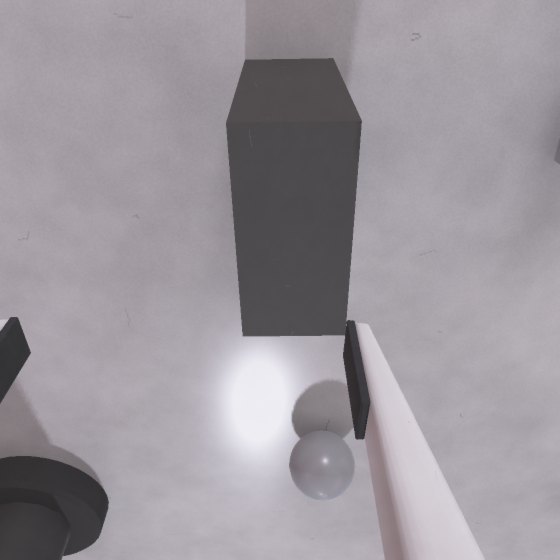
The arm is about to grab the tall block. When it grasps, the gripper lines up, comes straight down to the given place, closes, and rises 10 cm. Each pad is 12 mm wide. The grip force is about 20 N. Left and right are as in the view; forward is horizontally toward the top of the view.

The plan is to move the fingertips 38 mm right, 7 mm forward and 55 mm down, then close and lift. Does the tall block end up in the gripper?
Yes

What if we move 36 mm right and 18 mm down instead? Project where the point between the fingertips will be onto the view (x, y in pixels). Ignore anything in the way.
(328, 291)

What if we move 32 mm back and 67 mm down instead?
(221, 284)
